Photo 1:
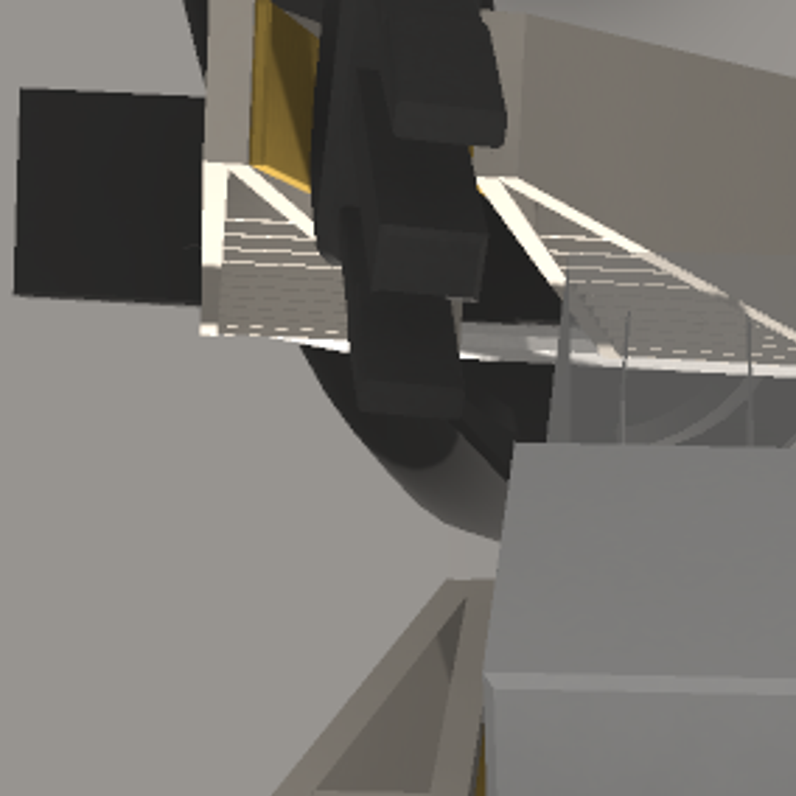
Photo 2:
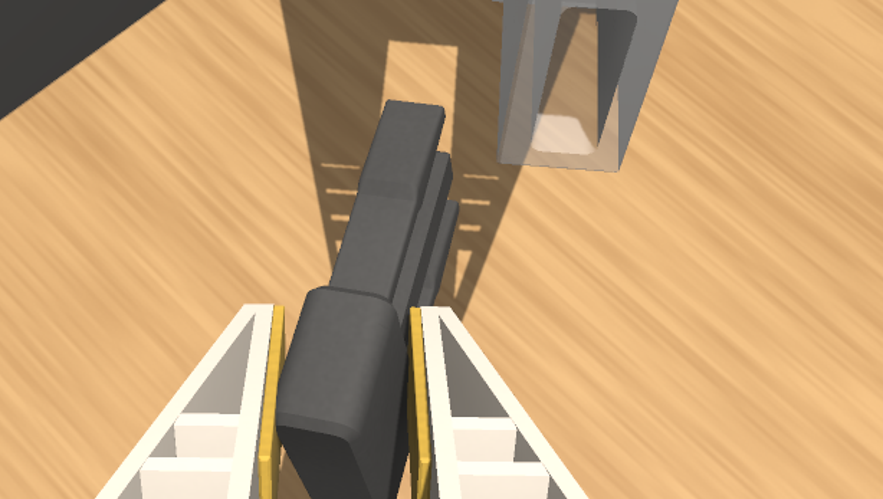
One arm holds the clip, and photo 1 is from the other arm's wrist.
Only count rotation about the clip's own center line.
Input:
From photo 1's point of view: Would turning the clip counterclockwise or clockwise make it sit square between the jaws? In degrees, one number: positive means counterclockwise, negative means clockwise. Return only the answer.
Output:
10

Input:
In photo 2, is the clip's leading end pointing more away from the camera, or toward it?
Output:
away

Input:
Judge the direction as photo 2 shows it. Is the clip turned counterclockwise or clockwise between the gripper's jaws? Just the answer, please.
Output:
counterclockwise
